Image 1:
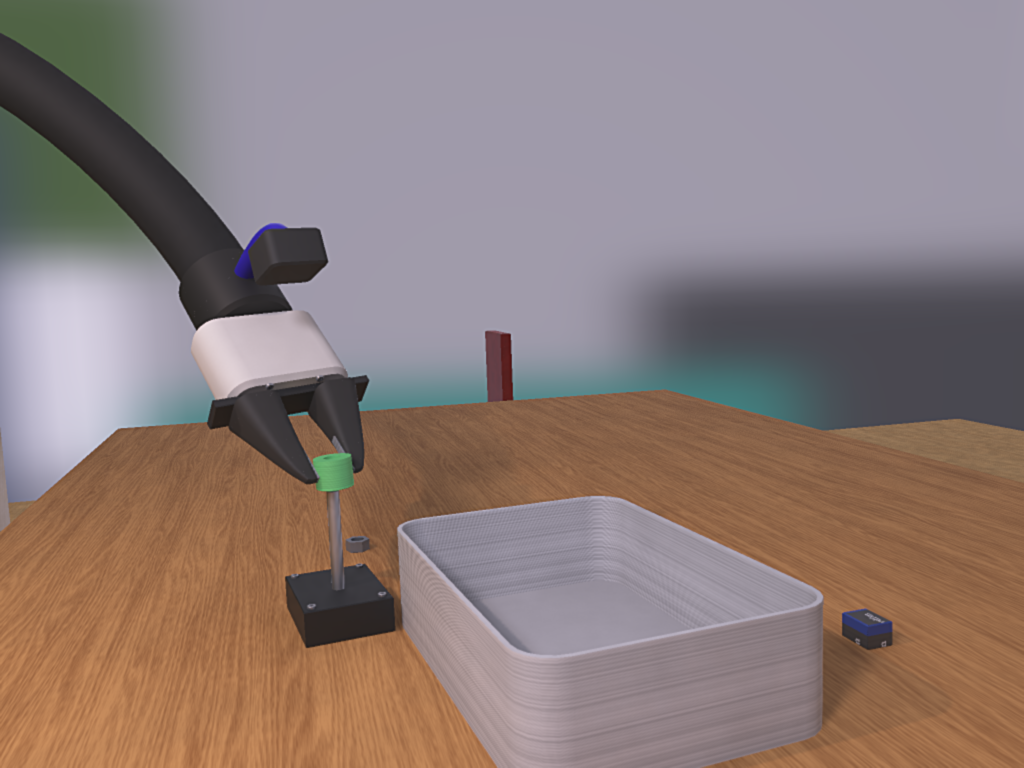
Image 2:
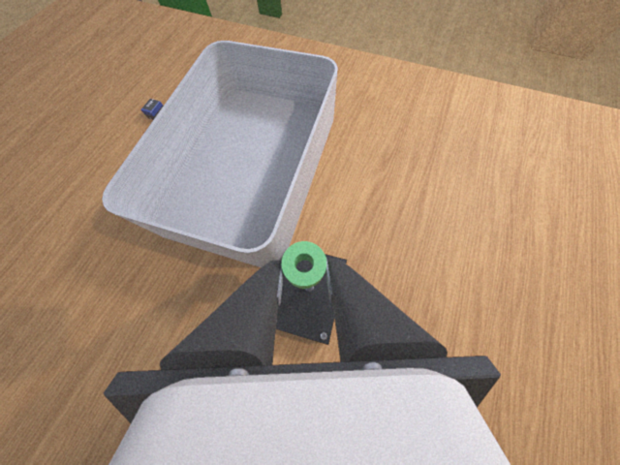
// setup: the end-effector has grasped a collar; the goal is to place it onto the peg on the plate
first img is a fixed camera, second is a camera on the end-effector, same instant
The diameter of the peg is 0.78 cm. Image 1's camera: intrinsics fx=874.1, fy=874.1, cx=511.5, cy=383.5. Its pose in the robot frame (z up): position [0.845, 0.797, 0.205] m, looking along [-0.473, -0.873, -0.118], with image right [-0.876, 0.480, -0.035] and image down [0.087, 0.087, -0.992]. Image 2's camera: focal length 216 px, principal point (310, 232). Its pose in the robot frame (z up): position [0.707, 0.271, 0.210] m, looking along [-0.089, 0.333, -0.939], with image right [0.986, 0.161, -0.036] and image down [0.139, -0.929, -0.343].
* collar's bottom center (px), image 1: (335, 486)
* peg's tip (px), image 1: (332, 490)
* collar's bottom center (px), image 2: (304, 268)
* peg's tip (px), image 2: (305, 275)
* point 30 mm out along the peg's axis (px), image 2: (301, 265)
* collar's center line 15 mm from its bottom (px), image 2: (304, 263)
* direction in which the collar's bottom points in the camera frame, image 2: [-0.01, 0.32, 0.95]
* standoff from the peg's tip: 0.31 cm
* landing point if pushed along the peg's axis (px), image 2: (304, 269)
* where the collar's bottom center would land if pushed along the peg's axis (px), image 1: (335, 491)
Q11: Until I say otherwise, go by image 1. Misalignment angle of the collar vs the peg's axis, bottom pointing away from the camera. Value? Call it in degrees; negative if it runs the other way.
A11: 0
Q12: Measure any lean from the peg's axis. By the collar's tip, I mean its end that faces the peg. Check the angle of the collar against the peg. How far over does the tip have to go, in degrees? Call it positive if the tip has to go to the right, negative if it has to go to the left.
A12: -3°
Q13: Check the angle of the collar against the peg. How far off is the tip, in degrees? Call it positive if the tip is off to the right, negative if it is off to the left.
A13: +3°
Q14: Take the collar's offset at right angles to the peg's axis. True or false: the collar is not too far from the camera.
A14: True
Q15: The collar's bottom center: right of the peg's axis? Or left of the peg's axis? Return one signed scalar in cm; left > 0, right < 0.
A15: -0.17
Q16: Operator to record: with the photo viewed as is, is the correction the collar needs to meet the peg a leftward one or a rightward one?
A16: Leftward
